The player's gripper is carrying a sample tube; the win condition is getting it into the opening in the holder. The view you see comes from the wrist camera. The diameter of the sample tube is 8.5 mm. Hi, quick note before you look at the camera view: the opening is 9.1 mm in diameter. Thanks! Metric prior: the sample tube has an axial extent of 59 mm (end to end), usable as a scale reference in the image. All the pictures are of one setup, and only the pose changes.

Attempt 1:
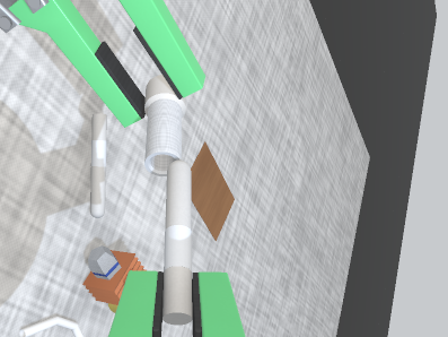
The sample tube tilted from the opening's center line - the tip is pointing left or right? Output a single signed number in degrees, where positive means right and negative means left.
0

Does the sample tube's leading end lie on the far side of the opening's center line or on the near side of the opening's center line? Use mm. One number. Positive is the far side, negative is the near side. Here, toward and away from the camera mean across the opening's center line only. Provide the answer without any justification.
-2

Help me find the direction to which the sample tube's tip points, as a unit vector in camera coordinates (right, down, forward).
[0.03, -0.80, 0.60]

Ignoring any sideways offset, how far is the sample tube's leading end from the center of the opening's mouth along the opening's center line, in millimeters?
1 mm

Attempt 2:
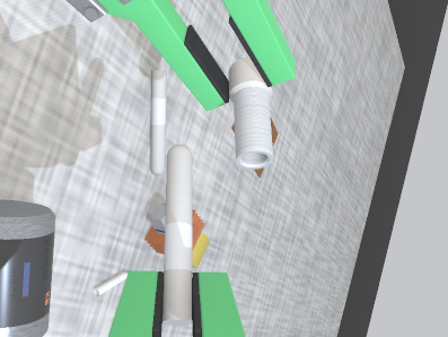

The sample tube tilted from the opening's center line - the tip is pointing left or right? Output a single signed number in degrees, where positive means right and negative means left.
0

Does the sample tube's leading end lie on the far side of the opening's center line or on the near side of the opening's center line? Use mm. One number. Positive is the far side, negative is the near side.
-15

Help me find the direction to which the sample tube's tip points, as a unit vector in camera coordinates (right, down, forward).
[0.03, -0.91, 0.42]

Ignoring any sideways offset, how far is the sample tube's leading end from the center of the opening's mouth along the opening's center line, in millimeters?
2 mm

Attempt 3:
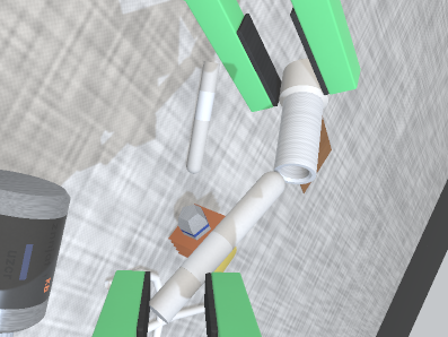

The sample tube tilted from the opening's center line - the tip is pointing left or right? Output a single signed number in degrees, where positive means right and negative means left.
30

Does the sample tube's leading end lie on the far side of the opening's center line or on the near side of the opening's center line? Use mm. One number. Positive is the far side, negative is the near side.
1

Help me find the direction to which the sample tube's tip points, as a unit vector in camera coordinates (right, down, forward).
[0.67, -0.70, 0.27]

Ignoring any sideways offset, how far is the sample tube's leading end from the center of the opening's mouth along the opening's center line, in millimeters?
1 mm

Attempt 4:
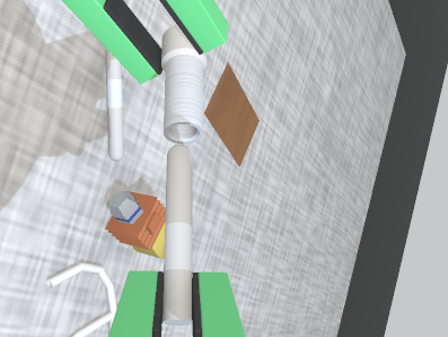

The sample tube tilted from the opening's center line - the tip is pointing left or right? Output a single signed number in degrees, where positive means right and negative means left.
0

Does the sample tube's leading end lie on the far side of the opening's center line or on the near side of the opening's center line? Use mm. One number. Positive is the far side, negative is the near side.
4

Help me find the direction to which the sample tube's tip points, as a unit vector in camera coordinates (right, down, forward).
[0.03, -0.91, 0.42]

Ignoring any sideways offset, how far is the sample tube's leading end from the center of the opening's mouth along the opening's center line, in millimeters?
3 mm

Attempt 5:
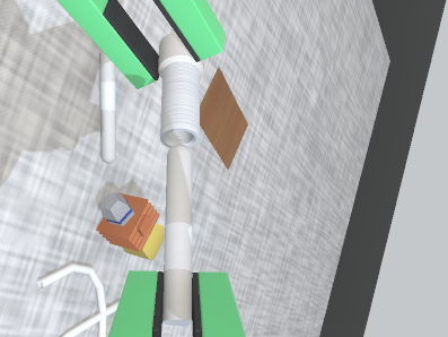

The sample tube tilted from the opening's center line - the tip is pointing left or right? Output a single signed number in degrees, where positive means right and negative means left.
0

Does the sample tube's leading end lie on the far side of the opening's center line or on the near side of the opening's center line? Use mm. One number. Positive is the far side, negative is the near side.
0

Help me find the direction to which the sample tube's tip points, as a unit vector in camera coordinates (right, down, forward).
[0.03, -0.91, 0.42]

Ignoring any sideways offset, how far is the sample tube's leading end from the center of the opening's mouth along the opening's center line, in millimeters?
3 mm

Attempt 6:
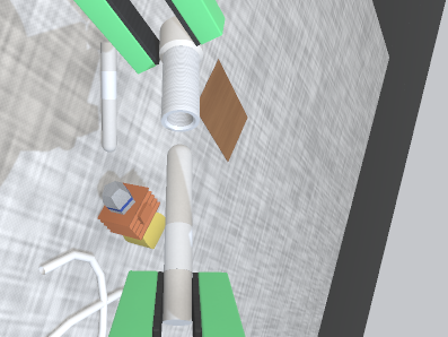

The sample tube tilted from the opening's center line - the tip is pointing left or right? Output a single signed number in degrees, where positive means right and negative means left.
0

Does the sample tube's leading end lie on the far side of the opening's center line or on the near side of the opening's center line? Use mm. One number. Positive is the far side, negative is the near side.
0

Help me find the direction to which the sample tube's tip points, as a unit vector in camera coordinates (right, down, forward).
[0.03, -0.91, 0.42]

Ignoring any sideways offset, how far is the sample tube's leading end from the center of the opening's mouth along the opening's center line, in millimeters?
10 mm

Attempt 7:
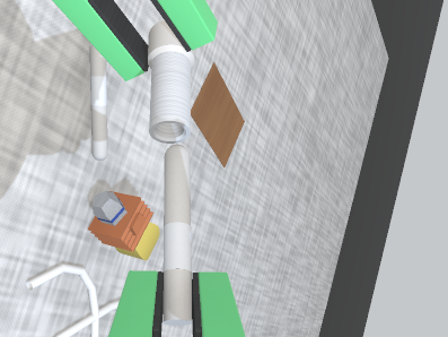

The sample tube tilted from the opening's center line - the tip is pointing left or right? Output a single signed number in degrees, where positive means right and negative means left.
-1

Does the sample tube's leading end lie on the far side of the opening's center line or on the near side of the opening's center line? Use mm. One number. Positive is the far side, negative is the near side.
8

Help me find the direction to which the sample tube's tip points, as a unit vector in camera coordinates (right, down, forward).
[0.01, -0.91, 0.42]

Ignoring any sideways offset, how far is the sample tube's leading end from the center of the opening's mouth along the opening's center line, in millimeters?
0 mm

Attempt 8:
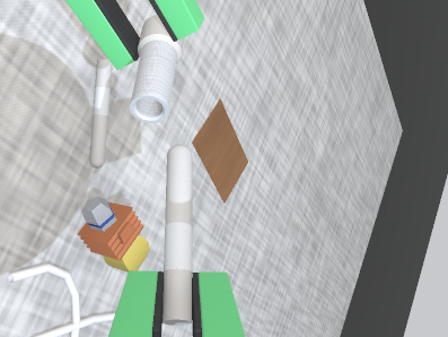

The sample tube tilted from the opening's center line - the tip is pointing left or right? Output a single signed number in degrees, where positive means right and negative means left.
-6

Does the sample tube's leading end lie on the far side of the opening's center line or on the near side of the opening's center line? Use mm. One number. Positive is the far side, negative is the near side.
4

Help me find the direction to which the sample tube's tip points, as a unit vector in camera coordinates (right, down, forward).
[0.03, -0.91, 0.42]

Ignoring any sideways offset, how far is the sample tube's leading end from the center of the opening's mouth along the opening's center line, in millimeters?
10 mm
